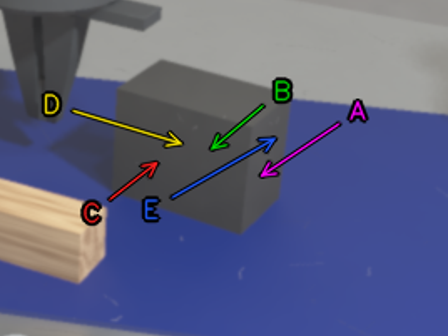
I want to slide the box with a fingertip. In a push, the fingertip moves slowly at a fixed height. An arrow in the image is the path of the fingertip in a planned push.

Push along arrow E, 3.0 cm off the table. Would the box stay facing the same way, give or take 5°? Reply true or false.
false
